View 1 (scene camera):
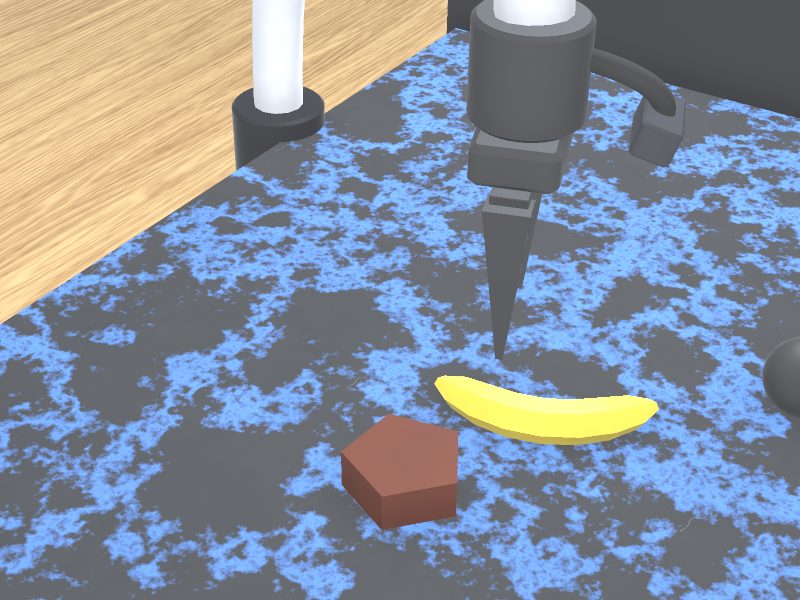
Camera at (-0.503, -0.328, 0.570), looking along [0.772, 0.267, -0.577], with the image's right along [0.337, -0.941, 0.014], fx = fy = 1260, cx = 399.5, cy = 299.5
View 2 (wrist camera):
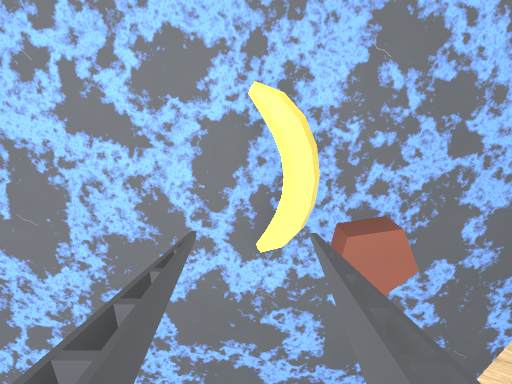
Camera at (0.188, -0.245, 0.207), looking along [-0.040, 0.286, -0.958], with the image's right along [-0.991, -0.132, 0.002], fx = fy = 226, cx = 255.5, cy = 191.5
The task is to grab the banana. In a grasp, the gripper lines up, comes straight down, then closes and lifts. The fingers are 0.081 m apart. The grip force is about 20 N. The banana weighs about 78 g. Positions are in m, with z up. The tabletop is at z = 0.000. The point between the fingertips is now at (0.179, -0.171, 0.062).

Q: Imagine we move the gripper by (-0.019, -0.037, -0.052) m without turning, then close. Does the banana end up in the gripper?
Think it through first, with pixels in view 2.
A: Open fingertips: (234, 171) and (326, 173)
Their height above the table: 0.010 m
Way in: clear.
The fingers overlap it by 0.017 m from their tips.
Width at the pads: 0.032 m
Once gripped, the pads press on it about 5° from head-on.
Weight: about 78 g
Center of mass: (290, 176), 0.013 m horizontally from the middle of where it's gripped
The pads can hold that.
Answer: Yes.
